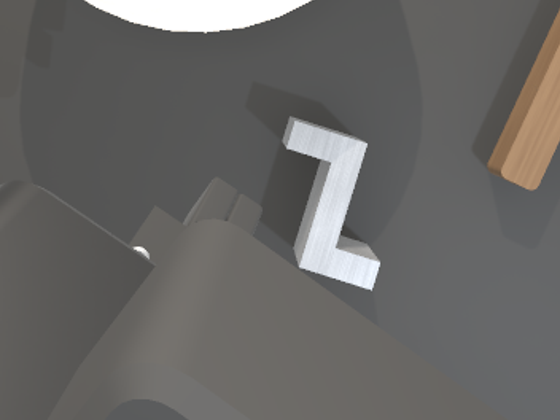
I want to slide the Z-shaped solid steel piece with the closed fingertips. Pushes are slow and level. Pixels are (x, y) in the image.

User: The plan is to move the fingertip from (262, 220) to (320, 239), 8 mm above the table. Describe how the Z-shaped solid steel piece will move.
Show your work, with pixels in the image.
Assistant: In the image, it goes mostly right.
The center of mass is at (328, 198).
The push's line passes below the center of mass.
Pushing right, below the center of mass, turns it counterclockwise.
Answer: It slides, and turns counterclockwise by about 25° (seen from above).
